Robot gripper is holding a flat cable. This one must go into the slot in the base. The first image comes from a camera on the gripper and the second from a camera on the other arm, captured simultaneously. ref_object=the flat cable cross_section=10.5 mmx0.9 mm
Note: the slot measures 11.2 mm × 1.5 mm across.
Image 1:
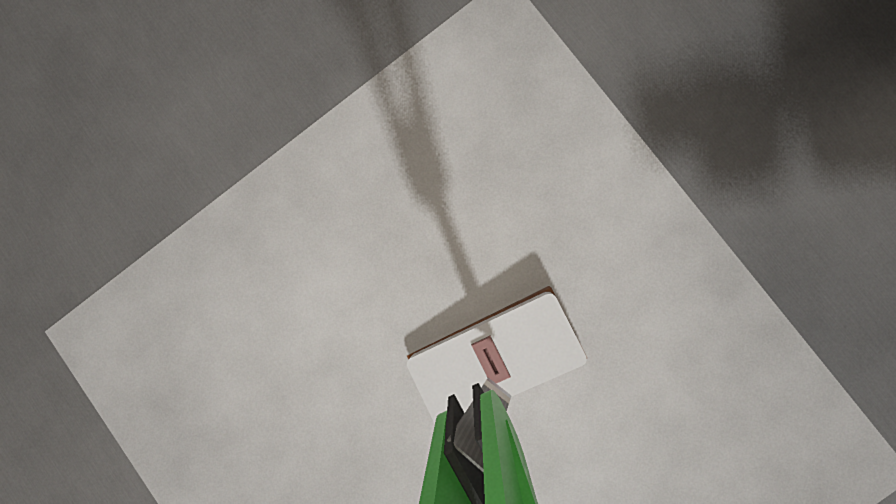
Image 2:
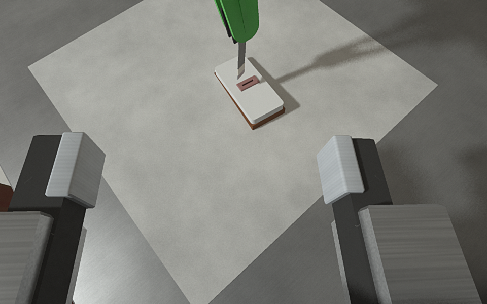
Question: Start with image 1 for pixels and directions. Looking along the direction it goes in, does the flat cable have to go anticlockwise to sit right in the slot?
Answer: No
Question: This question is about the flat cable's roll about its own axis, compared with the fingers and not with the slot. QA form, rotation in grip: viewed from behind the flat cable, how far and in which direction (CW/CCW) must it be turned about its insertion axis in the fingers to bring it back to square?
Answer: 29° CW
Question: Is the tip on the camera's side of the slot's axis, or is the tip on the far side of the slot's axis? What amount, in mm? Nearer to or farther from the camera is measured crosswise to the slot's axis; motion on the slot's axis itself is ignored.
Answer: 5.4 mm to the far side
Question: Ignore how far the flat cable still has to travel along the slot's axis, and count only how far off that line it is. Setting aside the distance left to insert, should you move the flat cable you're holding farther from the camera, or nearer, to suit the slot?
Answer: Nearer
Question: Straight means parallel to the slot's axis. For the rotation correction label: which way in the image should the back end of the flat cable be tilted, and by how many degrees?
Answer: Right, 7°
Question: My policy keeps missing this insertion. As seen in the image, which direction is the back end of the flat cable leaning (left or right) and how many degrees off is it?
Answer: Left, 7 degrees
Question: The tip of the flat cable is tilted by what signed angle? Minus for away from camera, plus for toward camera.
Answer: -7°
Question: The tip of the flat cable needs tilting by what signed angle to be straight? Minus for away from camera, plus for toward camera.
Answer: +7°
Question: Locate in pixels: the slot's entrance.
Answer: (490, 361)
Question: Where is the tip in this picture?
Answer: (499, 387)
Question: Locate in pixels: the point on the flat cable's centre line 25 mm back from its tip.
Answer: (489, 407)
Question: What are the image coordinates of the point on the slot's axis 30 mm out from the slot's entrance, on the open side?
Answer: (488, 390)
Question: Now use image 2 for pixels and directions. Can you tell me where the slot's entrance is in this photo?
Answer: (247, 82)
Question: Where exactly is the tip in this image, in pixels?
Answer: (240, 75)
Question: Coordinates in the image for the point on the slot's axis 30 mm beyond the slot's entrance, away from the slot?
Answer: (245, 55)
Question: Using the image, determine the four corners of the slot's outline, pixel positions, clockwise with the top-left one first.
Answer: (241, 84), (253, 79), (253, 80), (242, 85)
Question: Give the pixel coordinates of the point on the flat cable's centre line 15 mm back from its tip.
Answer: (241, 60)
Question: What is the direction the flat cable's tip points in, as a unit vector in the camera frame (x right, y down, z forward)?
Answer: [-0.05, 0.54, 0.84]
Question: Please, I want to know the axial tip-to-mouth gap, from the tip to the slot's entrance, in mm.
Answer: 12.5
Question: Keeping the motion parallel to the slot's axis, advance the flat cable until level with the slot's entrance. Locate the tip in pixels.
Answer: (241, 86)
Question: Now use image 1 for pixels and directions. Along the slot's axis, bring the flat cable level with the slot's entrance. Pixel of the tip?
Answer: (499, 375)
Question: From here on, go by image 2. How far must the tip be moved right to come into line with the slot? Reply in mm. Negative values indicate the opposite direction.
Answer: 5.6
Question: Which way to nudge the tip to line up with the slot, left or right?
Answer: right
